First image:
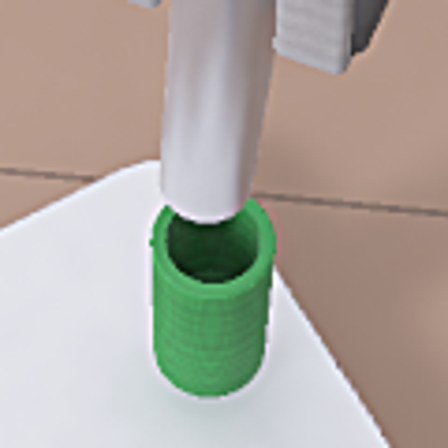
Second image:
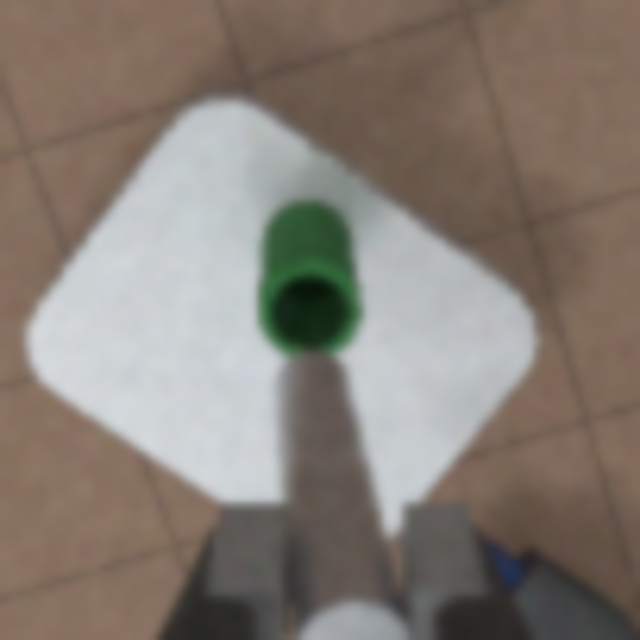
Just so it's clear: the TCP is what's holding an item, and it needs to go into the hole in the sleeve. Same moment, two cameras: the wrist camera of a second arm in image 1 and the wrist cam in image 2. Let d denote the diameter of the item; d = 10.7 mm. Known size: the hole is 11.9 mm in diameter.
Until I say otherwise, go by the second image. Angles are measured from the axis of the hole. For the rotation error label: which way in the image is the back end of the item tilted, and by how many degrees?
Right, 3°

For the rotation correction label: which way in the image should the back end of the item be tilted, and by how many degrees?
Left, 3°

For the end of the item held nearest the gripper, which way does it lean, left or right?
right

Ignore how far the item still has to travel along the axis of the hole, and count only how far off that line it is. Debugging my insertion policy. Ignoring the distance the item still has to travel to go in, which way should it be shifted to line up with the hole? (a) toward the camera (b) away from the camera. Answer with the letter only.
a
